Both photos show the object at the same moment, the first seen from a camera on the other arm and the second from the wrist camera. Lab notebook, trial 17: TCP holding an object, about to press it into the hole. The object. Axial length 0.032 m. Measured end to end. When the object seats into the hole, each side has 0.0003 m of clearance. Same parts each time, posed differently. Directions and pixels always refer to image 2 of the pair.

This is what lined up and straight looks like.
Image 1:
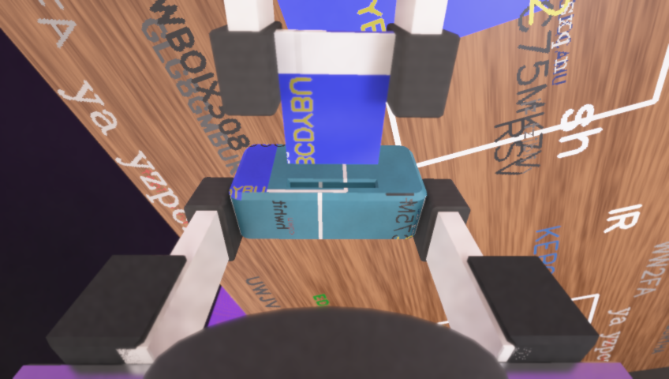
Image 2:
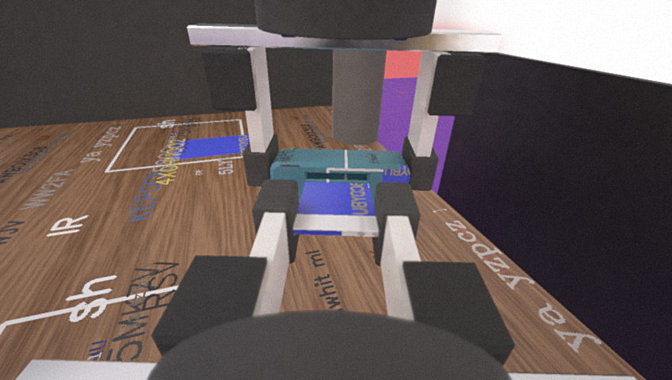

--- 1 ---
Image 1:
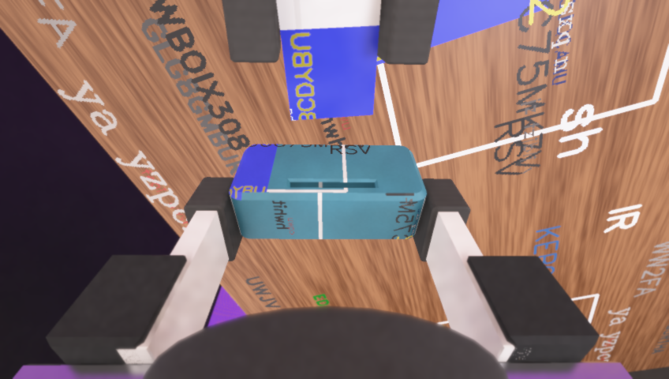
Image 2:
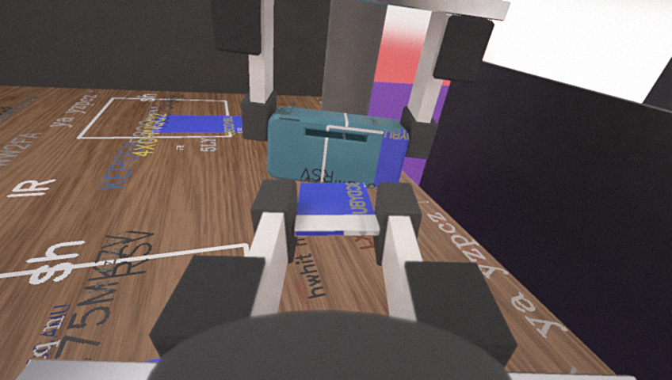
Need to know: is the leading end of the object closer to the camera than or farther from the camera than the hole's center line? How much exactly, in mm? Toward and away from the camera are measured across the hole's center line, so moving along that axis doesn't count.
15.1 mm farther
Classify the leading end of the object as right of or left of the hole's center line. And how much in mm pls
2.2 mm left
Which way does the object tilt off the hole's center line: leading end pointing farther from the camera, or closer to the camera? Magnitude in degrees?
0°
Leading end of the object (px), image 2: [332, 185]
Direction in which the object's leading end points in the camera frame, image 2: [-0.05, -0.44, 0.90]

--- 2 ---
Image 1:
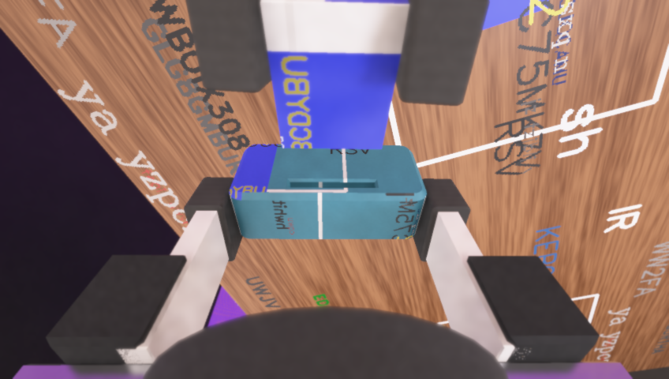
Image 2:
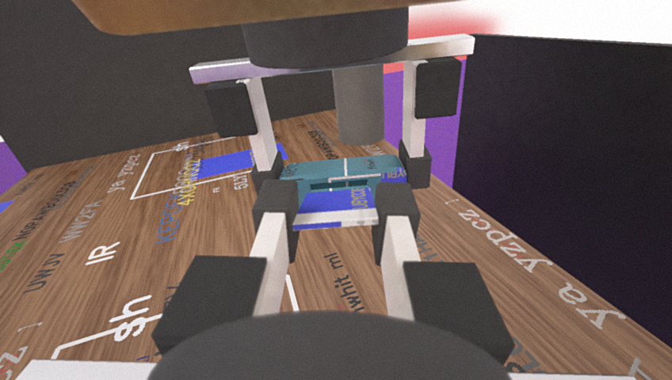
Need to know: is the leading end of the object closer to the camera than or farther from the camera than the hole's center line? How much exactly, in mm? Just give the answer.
3.8 mm closer
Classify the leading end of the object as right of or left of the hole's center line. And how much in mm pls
0.1 mm left
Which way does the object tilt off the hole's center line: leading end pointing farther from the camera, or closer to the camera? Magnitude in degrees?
10° farther
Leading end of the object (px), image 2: [338, 193]
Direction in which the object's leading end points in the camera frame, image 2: [0.04, -0.26, 0.96]

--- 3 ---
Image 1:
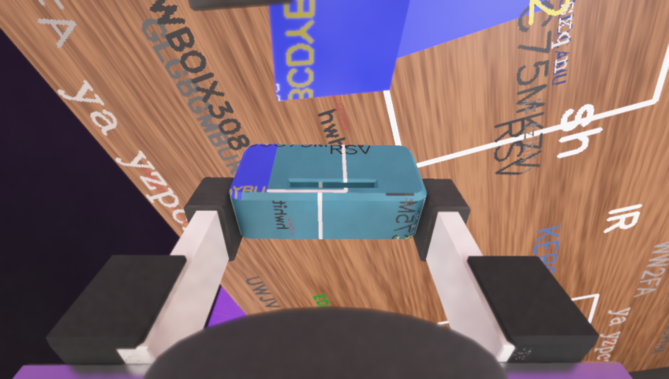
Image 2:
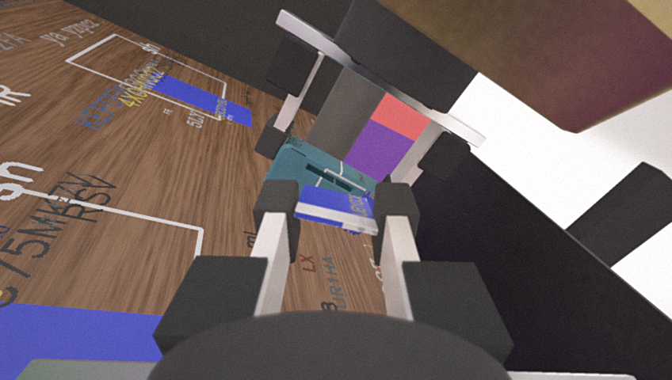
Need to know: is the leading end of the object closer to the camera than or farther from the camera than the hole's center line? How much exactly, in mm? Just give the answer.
5.1 mm closer
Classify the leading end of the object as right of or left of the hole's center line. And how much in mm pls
2.6 mm right
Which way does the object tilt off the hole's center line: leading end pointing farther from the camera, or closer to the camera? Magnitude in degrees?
8° farther
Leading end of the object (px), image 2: [335, 193]
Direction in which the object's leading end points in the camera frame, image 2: [-0.02, -0.25, 0.97]

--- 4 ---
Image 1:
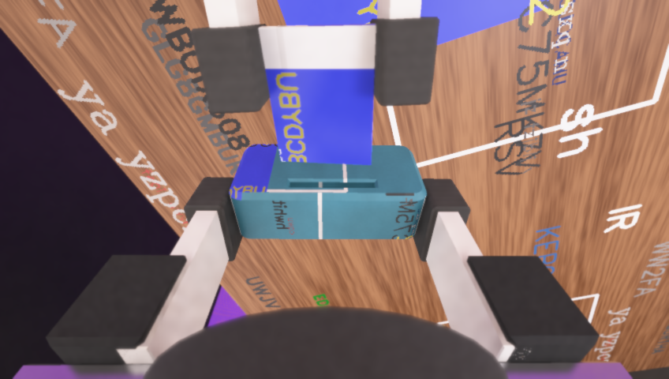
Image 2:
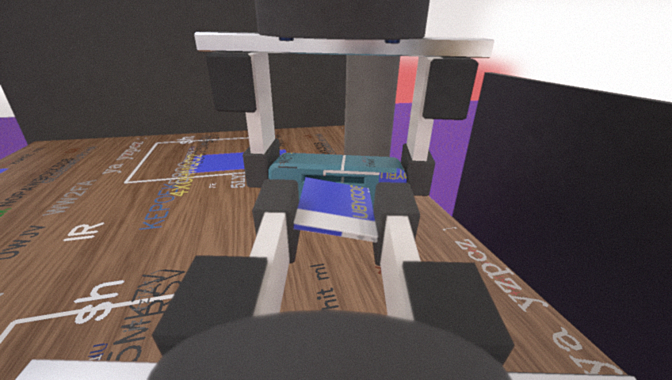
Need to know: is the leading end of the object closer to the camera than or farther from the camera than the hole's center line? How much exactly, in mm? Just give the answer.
1.2 mm closer
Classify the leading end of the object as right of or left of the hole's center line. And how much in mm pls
1.8 mm right
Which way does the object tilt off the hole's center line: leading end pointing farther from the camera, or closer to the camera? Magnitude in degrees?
3° closer
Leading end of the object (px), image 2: [337, 185]
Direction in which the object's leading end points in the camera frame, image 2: [0.01, -0.44, 0.90]

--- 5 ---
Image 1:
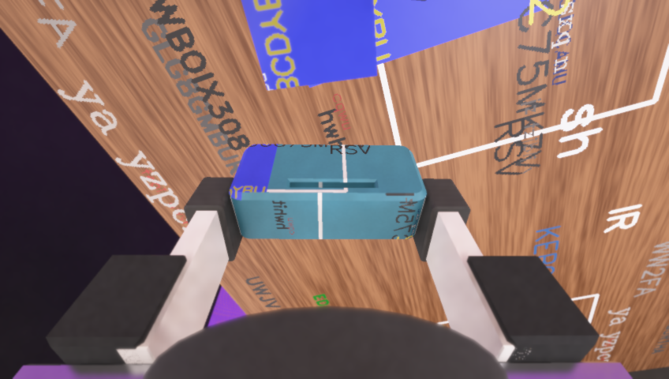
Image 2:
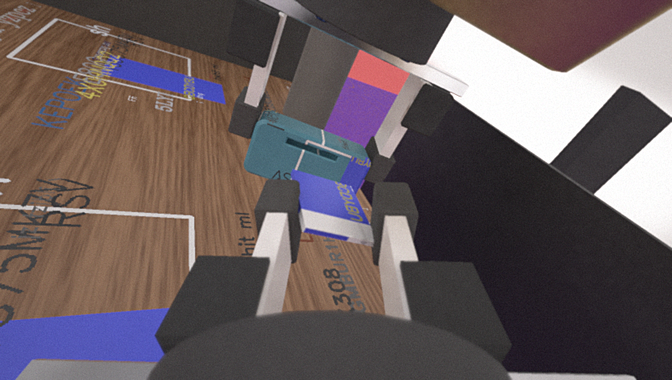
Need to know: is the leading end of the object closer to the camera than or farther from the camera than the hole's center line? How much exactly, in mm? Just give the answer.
0.1 mm farther
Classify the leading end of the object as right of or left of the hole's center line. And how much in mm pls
3.0 mm right
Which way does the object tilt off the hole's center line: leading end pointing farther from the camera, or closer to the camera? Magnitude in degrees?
5° closer
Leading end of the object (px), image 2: [322, 180]
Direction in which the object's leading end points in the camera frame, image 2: [-0.22, -0.54, 0.81]
